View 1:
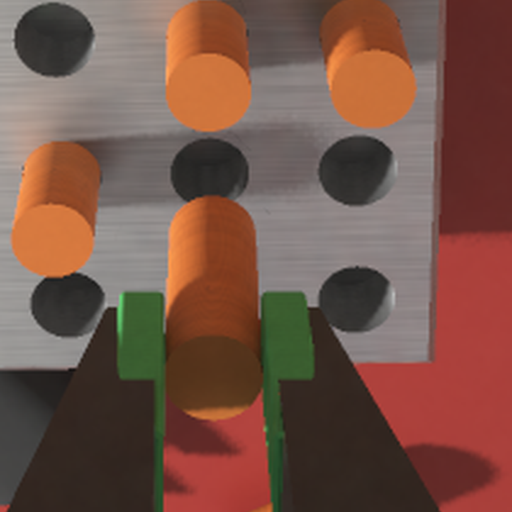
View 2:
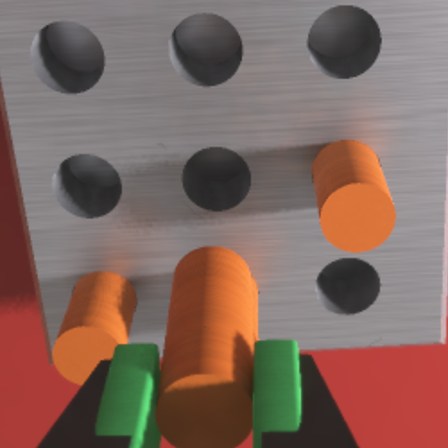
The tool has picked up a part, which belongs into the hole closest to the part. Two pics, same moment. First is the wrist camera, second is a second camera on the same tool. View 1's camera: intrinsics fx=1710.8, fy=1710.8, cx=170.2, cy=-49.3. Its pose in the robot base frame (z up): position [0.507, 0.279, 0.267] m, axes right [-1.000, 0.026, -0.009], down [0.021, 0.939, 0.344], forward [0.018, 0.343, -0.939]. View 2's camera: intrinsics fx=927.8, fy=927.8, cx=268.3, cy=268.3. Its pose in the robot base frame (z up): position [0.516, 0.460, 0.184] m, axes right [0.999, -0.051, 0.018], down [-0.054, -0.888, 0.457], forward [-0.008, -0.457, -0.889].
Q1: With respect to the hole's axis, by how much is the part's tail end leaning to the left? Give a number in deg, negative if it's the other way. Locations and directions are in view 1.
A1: +1
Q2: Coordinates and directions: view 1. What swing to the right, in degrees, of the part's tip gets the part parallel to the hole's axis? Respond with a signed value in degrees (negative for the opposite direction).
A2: -1
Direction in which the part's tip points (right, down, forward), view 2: [-0.03, -0.46, 0.89]
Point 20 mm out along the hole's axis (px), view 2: (212, 227)
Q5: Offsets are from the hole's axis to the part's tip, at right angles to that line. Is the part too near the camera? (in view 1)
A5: Yes
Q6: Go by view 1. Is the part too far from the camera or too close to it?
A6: Too close to the camera, by 5.3 mm.
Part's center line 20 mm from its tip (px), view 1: (212, 314)
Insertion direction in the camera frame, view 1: [0.01, -0.34, 0.94]
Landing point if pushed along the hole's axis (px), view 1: (210, 142)
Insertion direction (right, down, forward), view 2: [-0.02, -0.46, 0.89]
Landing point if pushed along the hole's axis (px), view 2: (218, 207)
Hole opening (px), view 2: (216, 179)
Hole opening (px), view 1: (209, 173)
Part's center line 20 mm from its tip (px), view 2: (208, 352)
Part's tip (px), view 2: (212, 281)
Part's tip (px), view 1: (212, 234)
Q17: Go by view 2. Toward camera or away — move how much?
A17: 5.2 mm toward the camera.
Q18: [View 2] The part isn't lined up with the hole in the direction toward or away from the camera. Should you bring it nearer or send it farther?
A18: Nearer
